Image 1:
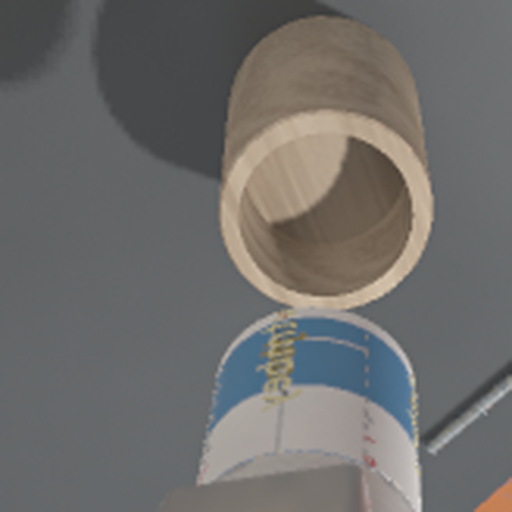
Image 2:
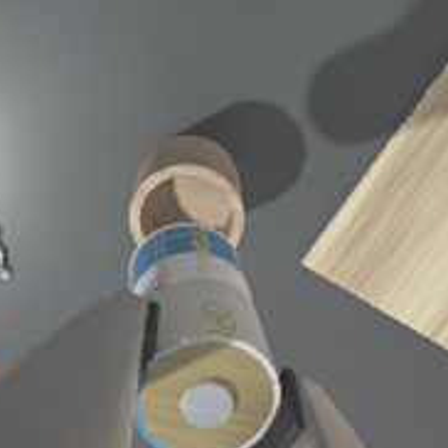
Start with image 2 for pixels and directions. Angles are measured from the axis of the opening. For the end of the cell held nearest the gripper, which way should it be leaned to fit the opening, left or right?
left

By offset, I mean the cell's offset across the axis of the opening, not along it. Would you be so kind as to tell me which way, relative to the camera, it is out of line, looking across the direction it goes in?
Toward the camera

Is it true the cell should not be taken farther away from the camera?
No
